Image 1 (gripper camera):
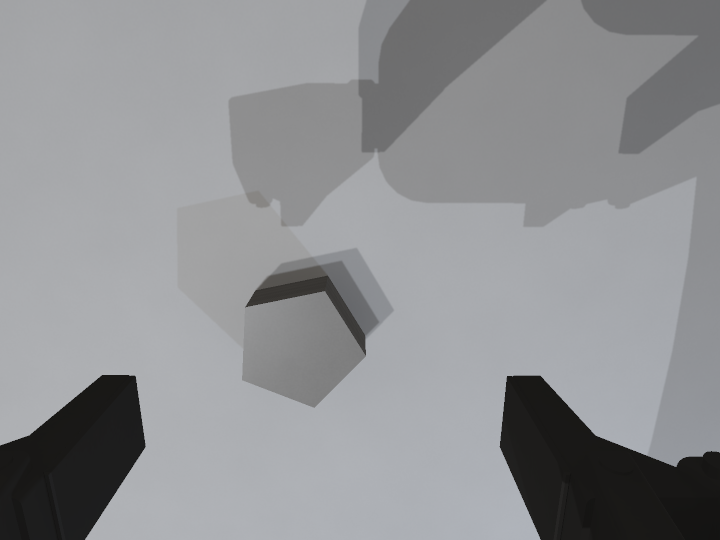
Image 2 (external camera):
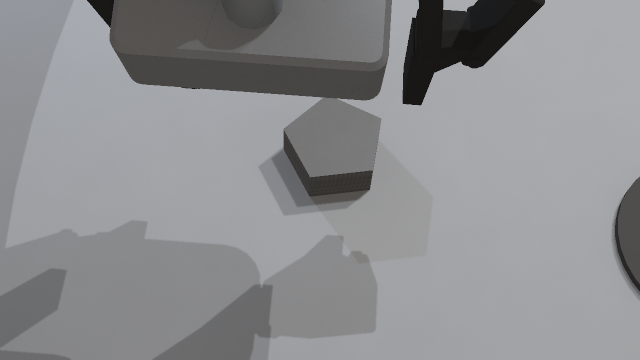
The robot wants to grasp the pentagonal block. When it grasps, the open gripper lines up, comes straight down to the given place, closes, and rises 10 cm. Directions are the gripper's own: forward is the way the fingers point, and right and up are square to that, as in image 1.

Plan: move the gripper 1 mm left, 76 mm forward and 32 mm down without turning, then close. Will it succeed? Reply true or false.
true

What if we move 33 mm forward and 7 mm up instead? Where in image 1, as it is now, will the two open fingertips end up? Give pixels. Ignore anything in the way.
(189, 319) and (470, 319)

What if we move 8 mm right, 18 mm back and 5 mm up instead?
(138, 447) and (581, 447)

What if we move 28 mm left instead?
(4, 411) and (367, 411)
